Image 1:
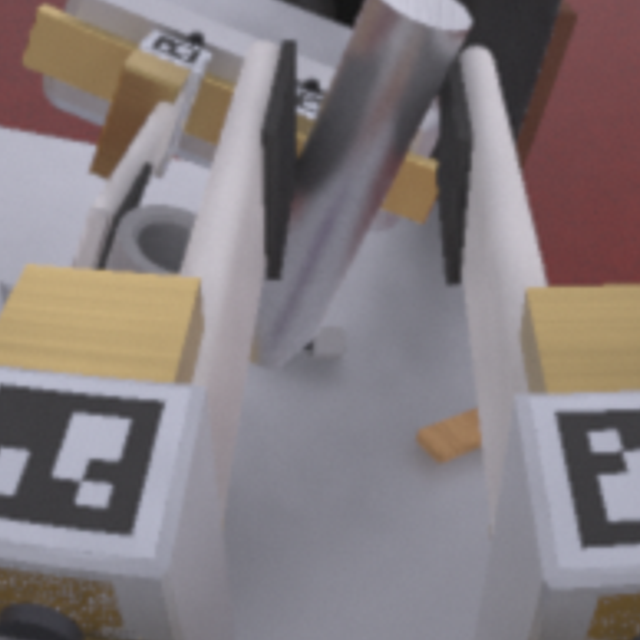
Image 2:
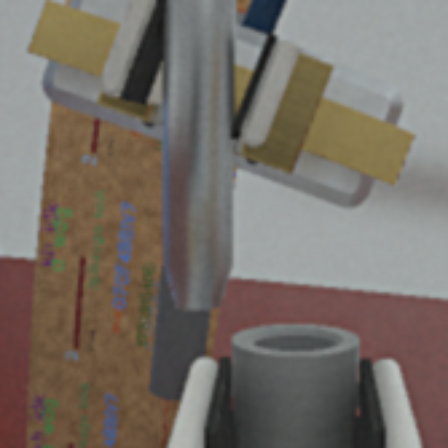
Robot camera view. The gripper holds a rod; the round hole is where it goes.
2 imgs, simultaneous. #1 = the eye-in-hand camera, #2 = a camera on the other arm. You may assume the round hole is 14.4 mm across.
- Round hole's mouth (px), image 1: (177, 243)
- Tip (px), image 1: (262, 348)
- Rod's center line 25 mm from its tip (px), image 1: (314, 236)
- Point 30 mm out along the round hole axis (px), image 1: (228, 108)
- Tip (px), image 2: (198, 305)
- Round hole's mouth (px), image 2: (295, 338)
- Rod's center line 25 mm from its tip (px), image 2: (197, 178)
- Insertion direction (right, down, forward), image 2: [-0.02, 0.97, 0.22]
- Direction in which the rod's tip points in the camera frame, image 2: [-0.02, 0.98, 0.20]
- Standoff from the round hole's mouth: 1.4 mm
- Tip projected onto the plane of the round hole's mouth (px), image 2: (198, 312)
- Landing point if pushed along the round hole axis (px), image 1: (259, 353)
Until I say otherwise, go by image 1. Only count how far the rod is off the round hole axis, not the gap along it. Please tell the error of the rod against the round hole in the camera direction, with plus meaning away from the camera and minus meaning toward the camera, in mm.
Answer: -19.1 mm
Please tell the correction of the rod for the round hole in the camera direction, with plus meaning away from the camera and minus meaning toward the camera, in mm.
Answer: +19.1 mm
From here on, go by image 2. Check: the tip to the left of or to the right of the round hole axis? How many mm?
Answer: 17.8 mm left
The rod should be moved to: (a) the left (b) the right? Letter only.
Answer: b
